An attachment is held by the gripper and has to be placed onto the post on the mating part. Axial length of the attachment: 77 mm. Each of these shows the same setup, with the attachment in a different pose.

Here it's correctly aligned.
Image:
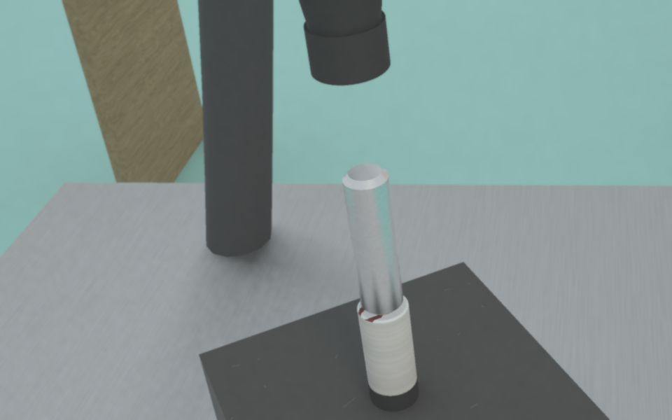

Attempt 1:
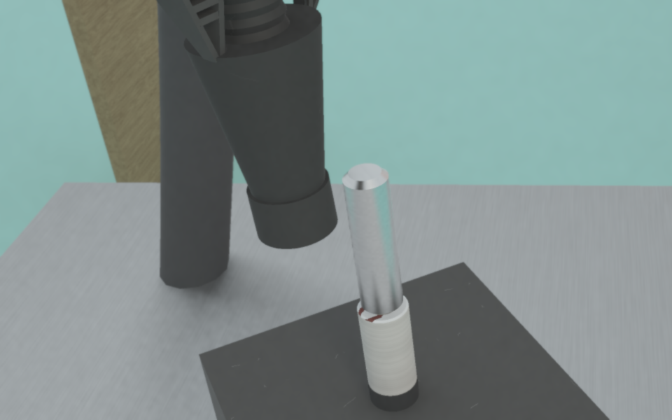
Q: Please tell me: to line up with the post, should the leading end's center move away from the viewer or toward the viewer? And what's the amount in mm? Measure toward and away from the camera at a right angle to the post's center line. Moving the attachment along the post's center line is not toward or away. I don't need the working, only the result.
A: 26.9 mm away

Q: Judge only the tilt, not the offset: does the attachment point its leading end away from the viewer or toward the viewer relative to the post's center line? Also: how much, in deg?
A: 2 degrees toward
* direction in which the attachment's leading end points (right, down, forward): [0.17, 0.84, 0.51]

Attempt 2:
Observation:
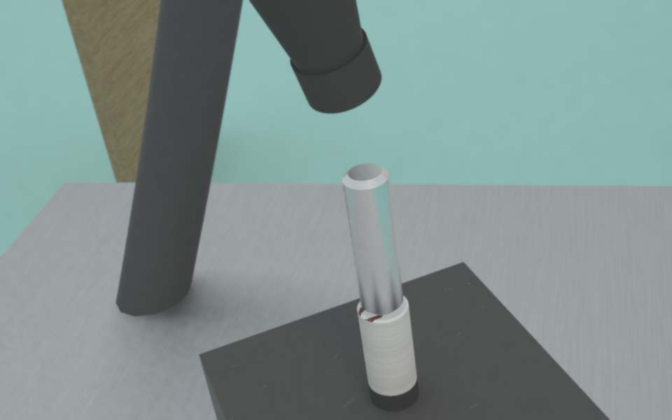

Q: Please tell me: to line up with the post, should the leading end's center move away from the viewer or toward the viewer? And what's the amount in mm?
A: 2.4 mm toward

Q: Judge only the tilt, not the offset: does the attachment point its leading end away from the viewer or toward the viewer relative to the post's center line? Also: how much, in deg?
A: 11 degrees away
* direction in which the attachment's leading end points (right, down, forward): [0.33, 0.67, 0.67]
